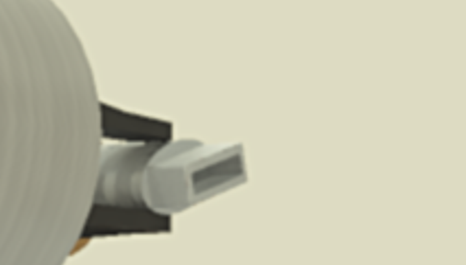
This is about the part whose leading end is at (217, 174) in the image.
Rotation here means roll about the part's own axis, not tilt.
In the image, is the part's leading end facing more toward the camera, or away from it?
Toward
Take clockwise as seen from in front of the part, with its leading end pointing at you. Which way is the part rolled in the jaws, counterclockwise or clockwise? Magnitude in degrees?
16° counterclockwise
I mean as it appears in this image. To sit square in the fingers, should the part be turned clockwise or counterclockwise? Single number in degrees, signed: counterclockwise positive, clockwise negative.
-16
